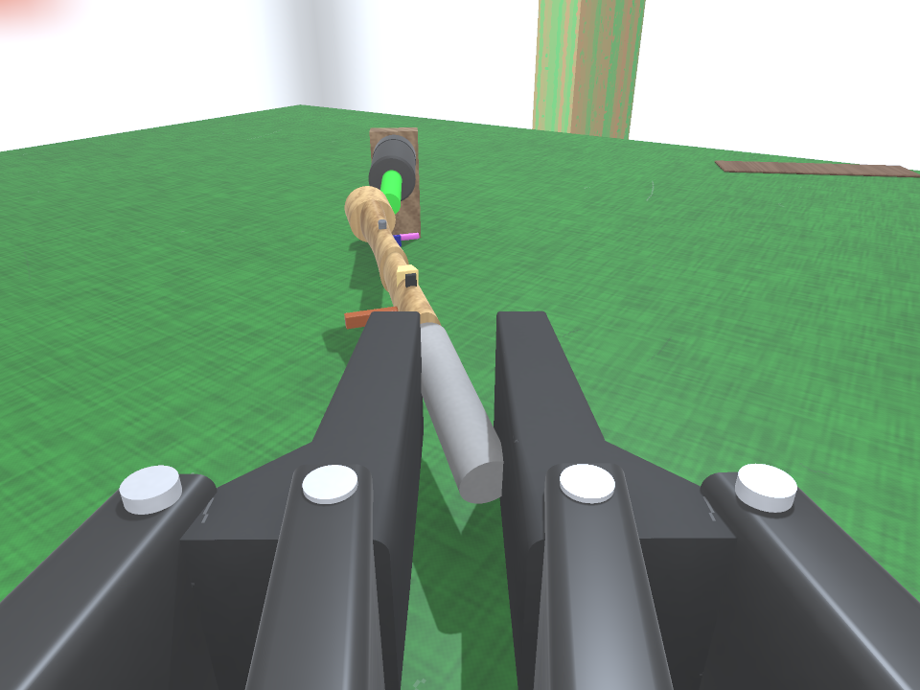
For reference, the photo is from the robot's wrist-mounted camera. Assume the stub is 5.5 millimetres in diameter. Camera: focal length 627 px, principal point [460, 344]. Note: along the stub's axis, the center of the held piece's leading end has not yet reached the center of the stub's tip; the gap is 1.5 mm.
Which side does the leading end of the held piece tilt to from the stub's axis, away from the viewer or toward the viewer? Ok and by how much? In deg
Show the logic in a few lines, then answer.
Leading end at [366, 206]
50 mm back along its center line: [415, 317]
If it were straight, that would be at [347, 289]
The difference has a component of 20.5 px away from the viewer
At about 5.2 px/mm, that's 20.5 / 5.2 = 3.9 mm
Its back end leans asin(3.9 / 50) = 4° that way, so its leading end points toward the viewer
Final answer: Toward, 4°
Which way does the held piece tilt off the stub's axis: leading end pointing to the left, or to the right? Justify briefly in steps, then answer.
Leading end at [366, 206]
50 mm back along its center line: [415, 317]
If it were straight, that would be at [347, 289]
The difference has a component of 71.8 px to the right
At about 5.76 px/mm, that's 71.8 / 5.76 = 12.5 mm
Its back end leans asin(12.5 / 50) = 14° that way, so its leading end points to the left
Final answer: Left
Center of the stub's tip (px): [389, 204]
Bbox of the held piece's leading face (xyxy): [344, 185, 387, 226]
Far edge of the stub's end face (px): [387, 215]
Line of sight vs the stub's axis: 16°
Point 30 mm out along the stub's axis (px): [384, 246]
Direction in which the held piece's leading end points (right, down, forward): [-0.29, -0.57, 0.77]
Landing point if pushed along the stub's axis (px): [366, 205]
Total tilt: 15°
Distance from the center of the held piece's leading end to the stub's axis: 5.4 mm
